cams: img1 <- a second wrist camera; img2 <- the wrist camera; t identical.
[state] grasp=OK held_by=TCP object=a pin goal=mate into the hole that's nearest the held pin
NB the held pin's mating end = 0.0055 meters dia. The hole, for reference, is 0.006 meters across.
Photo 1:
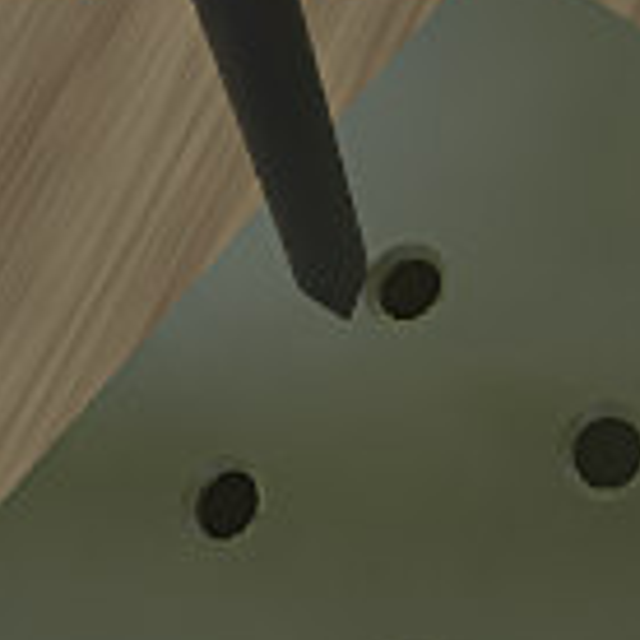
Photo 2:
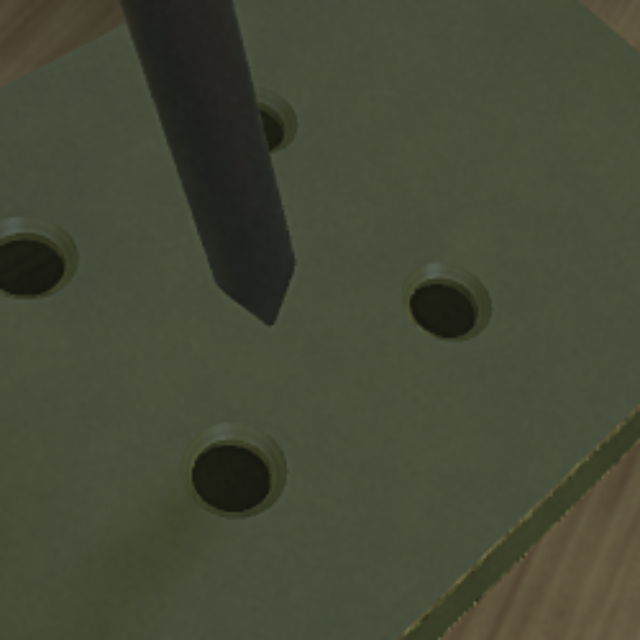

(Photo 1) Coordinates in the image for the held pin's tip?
(346, 316)

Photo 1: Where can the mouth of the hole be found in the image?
(405, 284)

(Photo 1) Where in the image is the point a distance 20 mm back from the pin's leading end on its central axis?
(306, 188)

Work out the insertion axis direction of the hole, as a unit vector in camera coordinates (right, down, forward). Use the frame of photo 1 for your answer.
[0.26, 0.41, 0.87]

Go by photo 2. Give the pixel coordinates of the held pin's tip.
(270, 320)

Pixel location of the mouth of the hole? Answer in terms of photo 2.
(234, 469)

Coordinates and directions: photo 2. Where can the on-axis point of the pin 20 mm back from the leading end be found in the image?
(226, 172)

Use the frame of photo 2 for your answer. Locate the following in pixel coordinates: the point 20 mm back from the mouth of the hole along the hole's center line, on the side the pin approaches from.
(279, 327)

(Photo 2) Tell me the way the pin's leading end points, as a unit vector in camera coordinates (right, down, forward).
[-0.02, 0.53, 0.85]

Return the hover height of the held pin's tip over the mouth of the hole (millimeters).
10.9

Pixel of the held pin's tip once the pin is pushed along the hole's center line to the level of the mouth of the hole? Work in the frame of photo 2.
(247, 395)

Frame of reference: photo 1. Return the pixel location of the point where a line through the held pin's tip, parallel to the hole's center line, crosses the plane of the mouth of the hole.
(398, 354)

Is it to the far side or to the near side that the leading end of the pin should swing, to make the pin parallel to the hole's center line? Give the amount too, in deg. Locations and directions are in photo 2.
9 deg to the near side

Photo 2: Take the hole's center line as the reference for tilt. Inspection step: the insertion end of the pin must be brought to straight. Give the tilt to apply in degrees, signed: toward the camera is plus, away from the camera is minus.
9°

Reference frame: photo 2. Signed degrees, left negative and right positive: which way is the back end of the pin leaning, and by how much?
-15°

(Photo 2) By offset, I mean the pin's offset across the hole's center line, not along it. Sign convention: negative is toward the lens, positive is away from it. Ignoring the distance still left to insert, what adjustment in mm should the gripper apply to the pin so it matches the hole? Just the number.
-6.3

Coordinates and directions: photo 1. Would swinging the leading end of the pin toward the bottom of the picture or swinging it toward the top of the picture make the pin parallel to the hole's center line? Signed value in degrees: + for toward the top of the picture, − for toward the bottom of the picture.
7

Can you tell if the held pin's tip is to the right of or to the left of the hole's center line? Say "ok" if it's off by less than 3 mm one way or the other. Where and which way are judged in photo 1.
ok
